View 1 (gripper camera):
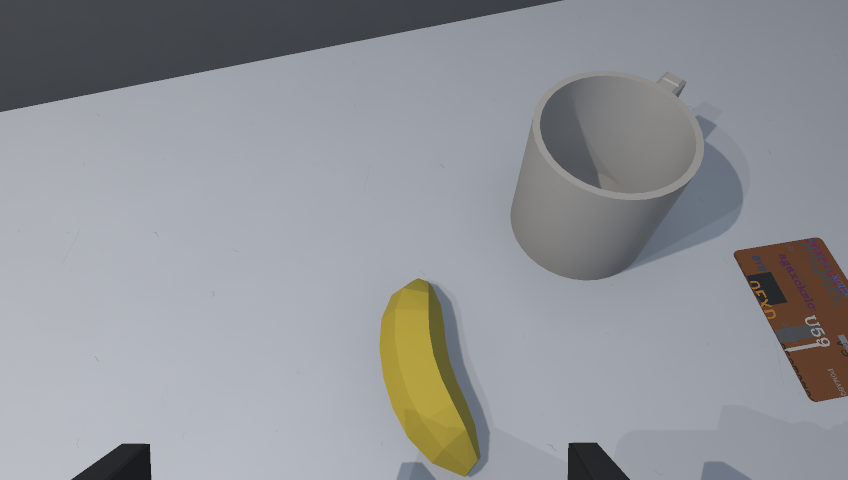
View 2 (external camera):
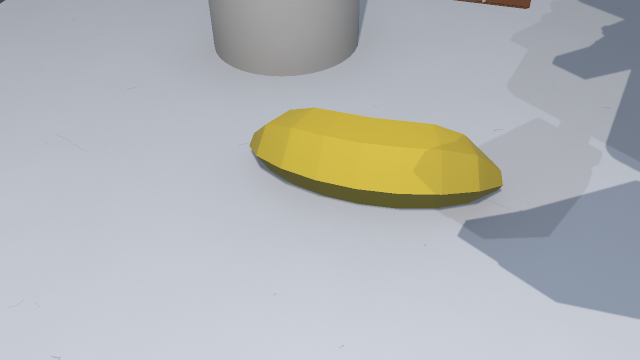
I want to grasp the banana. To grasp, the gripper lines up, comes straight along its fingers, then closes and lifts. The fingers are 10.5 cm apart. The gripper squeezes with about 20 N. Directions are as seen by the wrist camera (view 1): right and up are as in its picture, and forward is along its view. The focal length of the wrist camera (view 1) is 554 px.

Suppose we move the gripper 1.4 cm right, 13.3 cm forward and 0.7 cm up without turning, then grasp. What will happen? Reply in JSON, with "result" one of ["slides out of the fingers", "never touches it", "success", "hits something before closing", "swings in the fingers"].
{"result": "success"}

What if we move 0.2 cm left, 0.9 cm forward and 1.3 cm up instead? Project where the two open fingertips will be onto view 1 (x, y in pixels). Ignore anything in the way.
[161, 412] and [552, 411]
